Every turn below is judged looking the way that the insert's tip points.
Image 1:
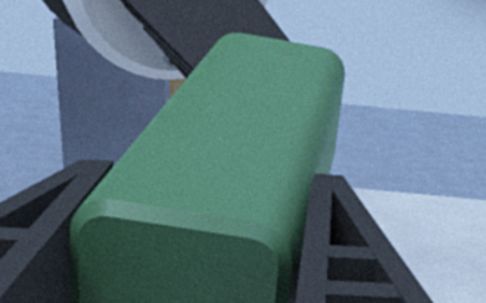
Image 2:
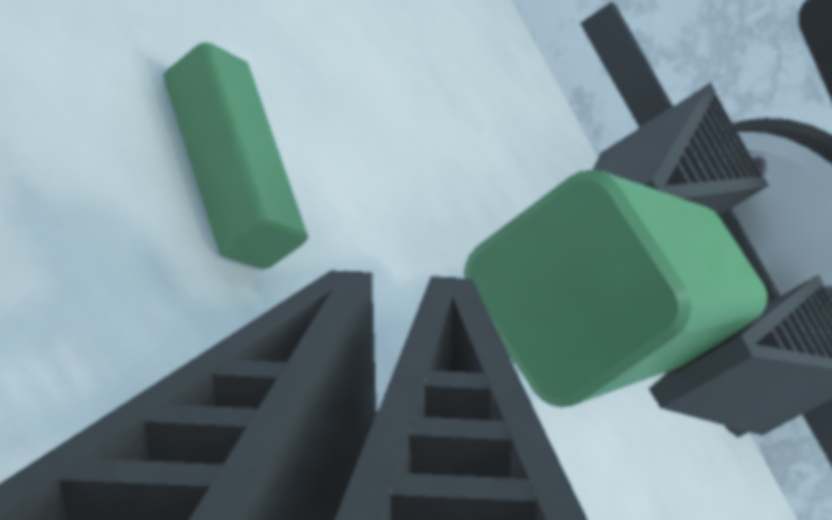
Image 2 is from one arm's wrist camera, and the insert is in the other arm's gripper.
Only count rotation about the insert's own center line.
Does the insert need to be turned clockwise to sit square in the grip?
No
